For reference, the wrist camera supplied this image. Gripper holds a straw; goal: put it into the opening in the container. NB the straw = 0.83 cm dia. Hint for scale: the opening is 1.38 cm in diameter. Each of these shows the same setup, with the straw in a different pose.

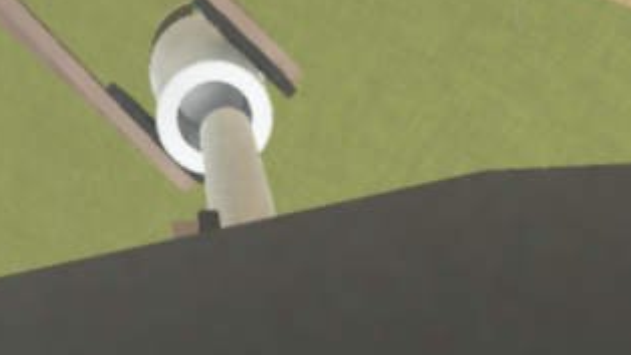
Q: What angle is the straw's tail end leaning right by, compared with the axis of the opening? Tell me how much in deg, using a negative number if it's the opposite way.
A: 0

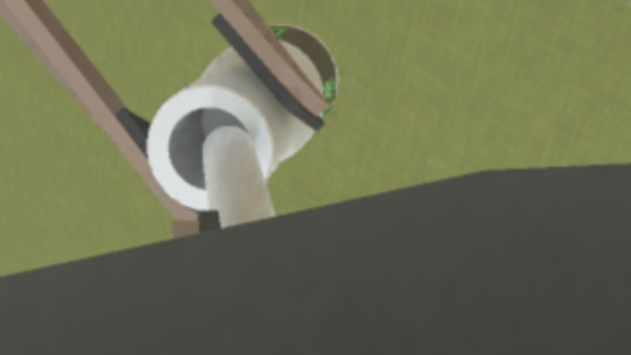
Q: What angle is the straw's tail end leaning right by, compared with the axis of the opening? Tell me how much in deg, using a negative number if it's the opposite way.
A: +12

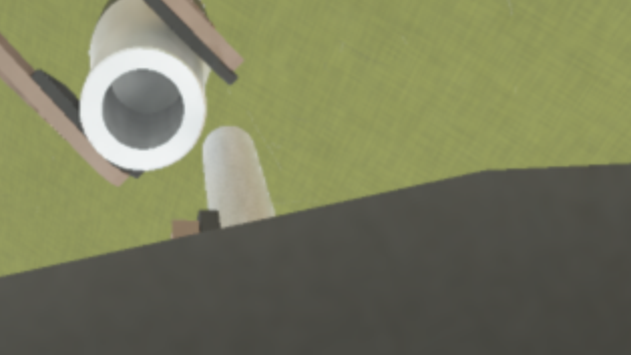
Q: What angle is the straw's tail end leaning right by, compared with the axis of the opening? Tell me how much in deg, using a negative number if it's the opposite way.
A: +1

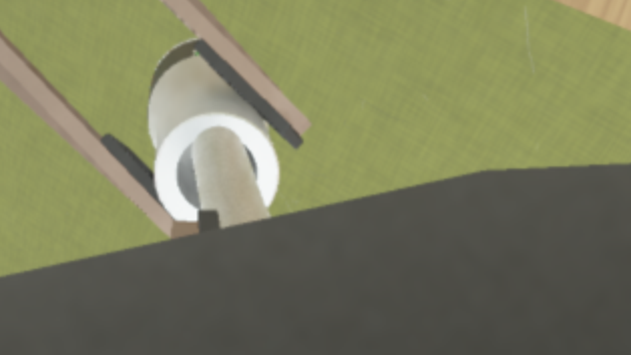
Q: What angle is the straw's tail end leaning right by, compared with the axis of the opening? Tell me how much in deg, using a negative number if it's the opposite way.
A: +1

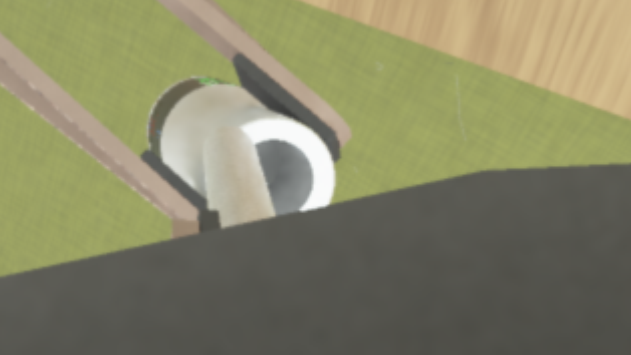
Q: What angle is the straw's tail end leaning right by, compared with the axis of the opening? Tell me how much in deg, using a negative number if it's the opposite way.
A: -6

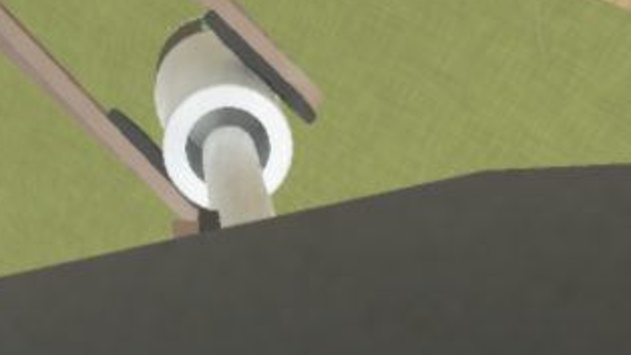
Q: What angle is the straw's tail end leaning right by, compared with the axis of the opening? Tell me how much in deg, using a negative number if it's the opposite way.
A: 0

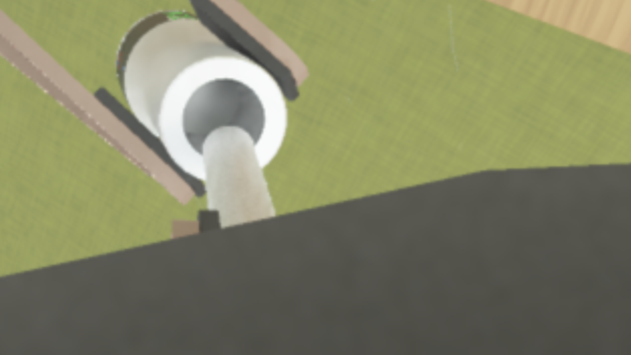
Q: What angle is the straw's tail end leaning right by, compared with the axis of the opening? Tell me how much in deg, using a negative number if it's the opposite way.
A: -5

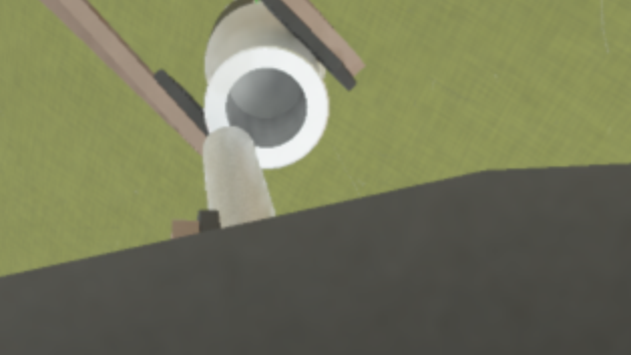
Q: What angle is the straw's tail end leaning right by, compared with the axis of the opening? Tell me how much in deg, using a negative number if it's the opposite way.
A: +3
